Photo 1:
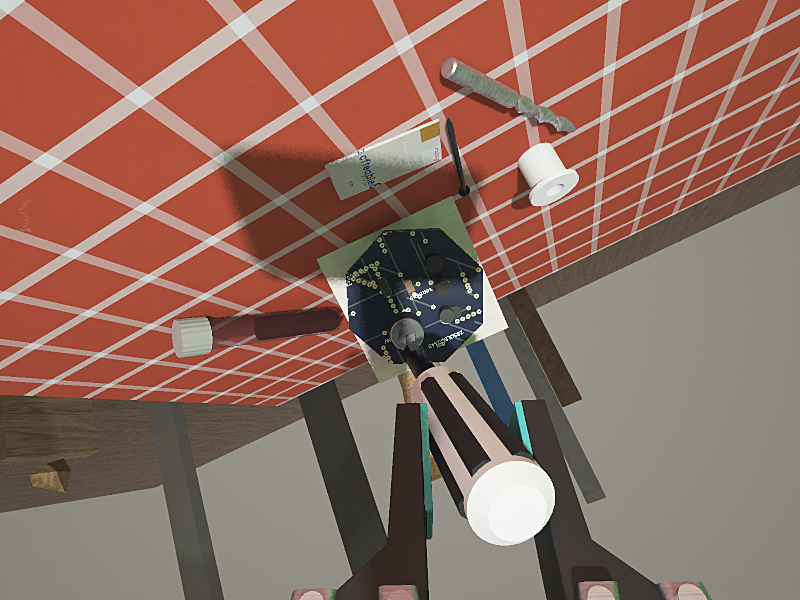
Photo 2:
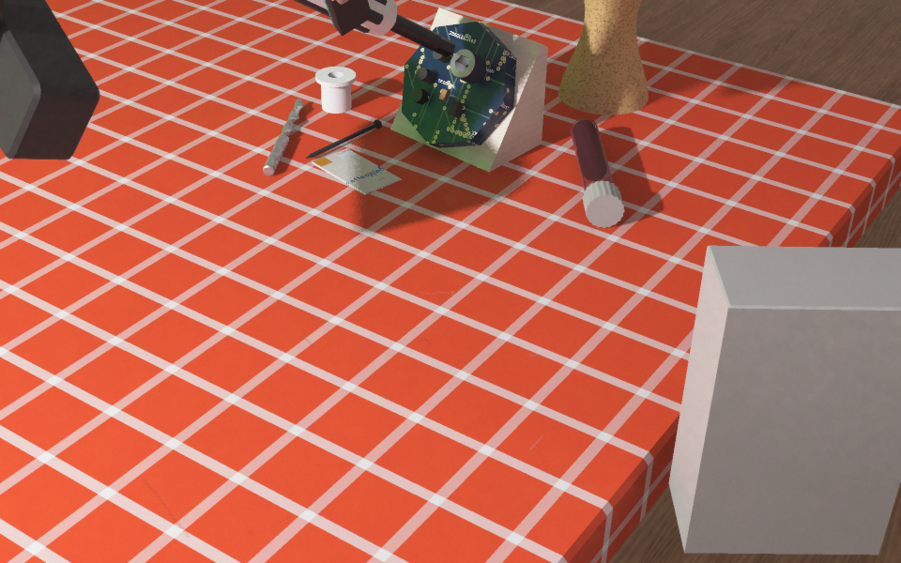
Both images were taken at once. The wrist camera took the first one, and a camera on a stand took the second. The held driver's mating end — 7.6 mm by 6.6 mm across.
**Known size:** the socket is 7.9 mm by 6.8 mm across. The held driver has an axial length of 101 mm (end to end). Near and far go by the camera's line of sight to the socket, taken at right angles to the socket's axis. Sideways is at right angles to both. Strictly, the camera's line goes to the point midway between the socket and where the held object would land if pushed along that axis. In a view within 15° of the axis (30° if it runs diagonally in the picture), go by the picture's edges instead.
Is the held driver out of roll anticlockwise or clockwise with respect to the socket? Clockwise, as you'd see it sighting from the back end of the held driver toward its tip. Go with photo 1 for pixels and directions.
clockwise
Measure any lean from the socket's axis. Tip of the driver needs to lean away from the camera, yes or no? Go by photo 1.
No
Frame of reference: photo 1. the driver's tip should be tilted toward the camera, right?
yes
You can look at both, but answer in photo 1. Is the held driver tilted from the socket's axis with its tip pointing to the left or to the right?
left
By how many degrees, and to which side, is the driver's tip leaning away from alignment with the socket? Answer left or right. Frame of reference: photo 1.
9 degrees, left
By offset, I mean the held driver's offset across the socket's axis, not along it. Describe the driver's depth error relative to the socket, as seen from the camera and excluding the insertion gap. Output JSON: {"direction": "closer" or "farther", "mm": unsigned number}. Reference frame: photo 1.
{"direction": "farther", "mm": 3.0}
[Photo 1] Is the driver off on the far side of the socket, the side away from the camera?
Yes
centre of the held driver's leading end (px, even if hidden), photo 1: (411, 352)
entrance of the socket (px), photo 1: (407, 334)
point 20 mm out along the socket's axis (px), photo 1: (408, 352)
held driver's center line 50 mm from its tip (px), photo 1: (445, 403)
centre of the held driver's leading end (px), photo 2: (449, 49)
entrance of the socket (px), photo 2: (461, 63)
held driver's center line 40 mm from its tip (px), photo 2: (387, 19)
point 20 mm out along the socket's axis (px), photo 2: (437, 51)
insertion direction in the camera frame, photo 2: [0.54, 0.11, 0.83]
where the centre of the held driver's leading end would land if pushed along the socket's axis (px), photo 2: (464, 56)
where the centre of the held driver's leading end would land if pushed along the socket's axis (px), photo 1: (410, 341)
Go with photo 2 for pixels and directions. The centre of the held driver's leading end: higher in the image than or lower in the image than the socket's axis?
higher
